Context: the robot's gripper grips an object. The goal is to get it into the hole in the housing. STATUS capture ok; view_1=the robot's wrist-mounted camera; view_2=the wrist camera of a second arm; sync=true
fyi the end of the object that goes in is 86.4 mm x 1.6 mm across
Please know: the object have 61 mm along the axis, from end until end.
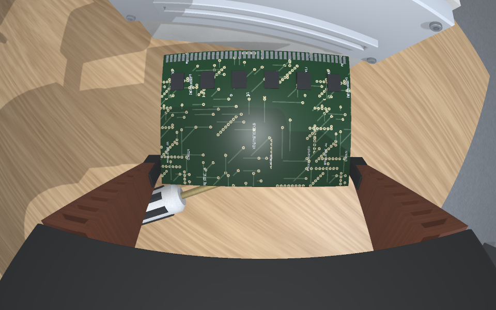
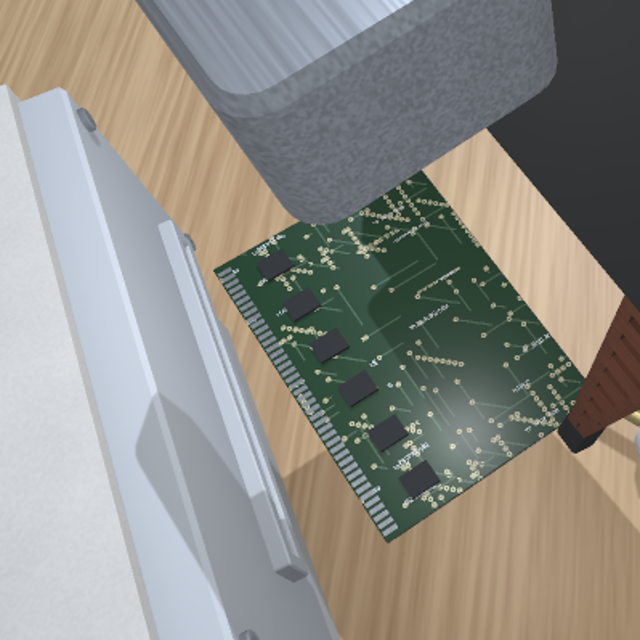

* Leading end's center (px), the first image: (256, 50)
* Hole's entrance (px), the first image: (268, 21)
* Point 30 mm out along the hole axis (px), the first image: (255, 90)
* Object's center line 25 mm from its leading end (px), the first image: (255, 105)
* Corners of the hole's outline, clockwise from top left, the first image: (163, 7), (366, 47), (362, 49), (165, 11)
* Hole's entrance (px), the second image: (234, 383)
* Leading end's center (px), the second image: (295, 398)
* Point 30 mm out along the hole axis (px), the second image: (356, 327)
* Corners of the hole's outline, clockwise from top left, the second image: (182, 239), (188, 247), (297, 553), (291, 549)
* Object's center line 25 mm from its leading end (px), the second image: (383, 344)
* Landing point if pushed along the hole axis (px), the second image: (261, 414)
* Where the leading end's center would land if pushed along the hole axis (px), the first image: (259, 34)
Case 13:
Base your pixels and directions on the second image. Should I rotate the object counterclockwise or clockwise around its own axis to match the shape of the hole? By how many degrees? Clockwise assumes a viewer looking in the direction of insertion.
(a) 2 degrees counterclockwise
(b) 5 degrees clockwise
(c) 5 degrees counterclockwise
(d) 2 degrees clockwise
b
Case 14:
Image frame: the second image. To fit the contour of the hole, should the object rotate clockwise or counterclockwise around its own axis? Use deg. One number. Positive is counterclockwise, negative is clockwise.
-5
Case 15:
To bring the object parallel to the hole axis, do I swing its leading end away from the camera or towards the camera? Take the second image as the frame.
Away
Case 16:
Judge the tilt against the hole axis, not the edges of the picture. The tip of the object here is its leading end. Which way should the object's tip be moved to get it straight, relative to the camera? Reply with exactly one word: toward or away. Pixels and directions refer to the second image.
away
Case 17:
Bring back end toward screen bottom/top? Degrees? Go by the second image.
Toward screen bottom, 7°
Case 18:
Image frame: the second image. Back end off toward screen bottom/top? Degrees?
Toward screen top, 7°
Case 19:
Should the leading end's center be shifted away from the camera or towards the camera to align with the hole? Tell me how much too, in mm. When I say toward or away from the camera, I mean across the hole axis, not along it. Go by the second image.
10.6 mm towards
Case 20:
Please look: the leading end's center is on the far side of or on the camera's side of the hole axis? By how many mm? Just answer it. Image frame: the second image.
10.6 mm to the far side
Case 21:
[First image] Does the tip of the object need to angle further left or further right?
Further right
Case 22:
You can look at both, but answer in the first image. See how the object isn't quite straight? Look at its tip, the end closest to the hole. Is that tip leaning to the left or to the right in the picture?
Left
